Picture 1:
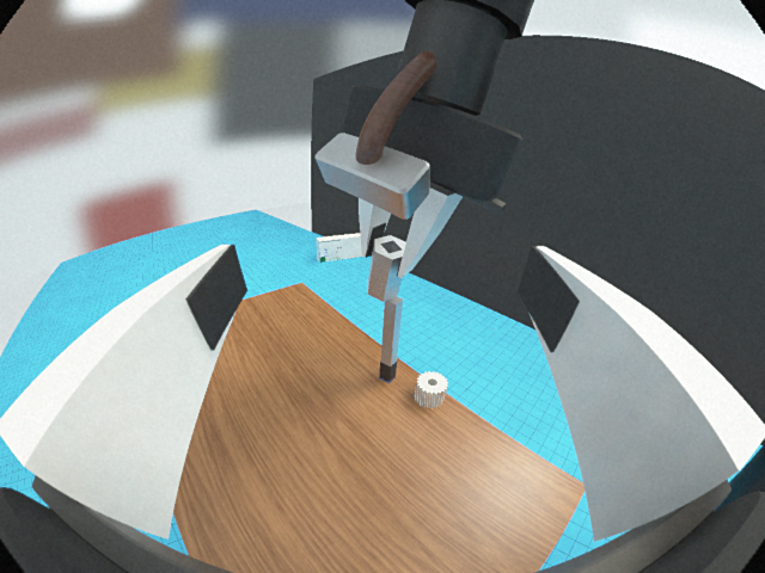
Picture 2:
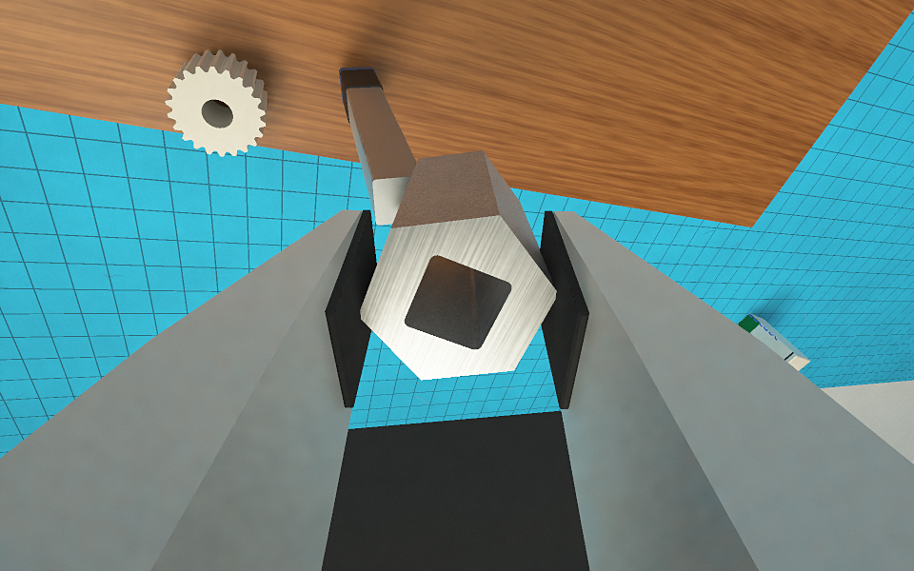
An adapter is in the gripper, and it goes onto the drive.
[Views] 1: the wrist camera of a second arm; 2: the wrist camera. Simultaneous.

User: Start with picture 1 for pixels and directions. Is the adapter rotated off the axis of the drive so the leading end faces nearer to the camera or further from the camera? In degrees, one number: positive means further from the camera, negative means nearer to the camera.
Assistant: +19
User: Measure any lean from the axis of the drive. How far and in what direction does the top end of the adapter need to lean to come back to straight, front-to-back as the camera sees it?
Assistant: 19° away from the camera
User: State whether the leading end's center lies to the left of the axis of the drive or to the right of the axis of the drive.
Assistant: Left
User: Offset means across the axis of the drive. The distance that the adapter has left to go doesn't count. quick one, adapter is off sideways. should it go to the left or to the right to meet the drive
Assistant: to the right
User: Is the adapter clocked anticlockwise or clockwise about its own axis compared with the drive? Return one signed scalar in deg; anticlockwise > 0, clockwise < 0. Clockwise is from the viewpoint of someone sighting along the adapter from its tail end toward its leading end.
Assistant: -22
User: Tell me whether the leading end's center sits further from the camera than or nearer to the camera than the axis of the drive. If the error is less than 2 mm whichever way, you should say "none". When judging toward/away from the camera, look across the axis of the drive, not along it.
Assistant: Further
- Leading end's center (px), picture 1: (382, 289)
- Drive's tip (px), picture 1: (393, 299)
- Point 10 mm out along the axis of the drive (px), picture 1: (394, 289)
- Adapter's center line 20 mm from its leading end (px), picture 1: (385, 273)
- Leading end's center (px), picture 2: (457, 208)
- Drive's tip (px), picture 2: (399, 200)
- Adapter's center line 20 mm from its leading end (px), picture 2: (457, 236)
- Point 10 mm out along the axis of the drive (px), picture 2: (407, 221)
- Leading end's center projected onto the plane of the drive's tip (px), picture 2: (452, 198)
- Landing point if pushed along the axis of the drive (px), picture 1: (381, 294)
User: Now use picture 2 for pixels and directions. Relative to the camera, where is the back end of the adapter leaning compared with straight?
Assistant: Toward the camera
